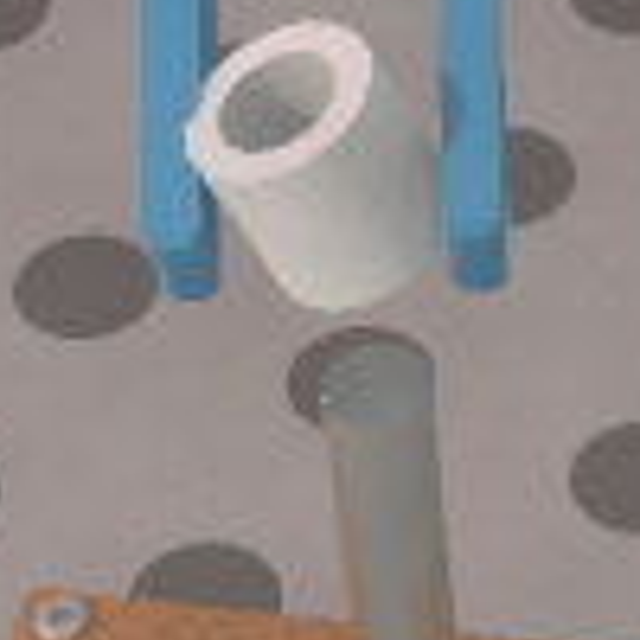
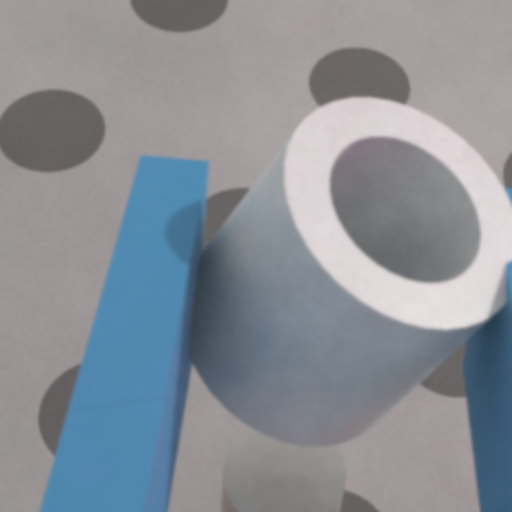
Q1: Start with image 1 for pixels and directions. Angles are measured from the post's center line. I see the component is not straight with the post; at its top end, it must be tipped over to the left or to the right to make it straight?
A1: It must be tipped to the right.
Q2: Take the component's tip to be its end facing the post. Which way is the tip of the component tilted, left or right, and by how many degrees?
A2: Right, 22 degrees
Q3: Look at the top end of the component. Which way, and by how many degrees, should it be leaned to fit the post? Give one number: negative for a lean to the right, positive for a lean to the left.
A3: -22°
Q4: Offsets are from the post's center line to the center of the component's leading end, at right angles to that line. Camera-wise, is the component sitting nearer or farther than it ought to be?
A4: nearer
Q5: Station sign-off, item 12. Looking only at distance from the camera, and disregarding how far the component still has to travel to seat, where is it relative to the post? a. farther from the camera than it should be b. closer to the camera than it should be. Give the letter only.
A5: b
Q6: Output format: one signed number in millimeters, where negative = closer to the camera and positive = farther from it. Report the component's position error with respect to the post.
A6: -0.8
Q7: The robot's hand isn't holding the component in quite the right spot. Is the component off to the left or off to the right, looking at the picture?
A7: It's off to the right.
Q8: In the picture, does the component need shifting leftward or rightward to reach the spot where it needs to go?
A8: It needs shifting leftward.
